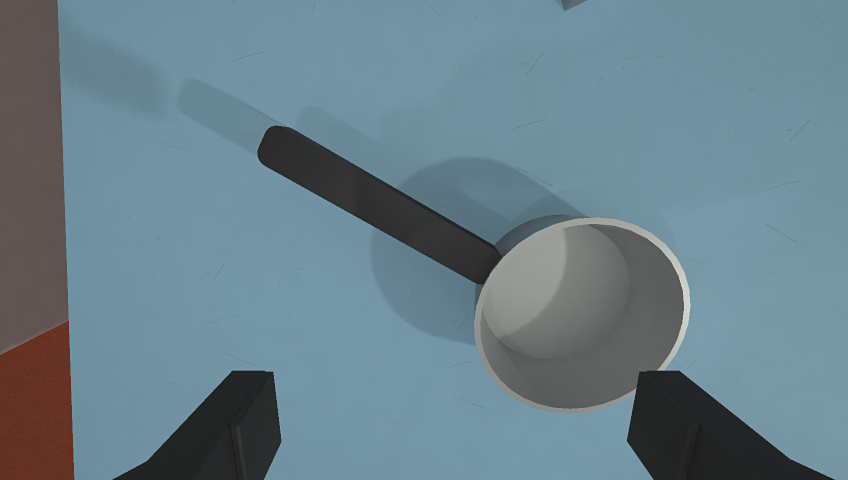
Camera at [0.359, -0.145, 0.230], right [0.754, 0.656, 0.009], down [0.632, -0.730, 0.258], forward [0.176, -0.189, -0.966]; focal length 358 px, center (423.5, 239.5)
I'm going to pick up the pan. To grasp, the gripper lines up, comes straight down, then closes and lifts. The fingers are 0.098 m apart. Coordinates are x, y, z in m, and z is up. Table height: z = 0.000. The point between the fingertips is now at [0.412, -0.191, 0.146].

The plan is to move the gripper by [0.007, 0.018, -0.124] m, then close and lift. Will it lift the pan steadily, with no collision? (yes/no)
no

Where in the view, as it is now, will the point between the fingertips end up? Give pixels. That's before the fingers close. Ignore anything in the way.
[466, 249]

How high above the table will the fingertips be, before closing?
0.022 m
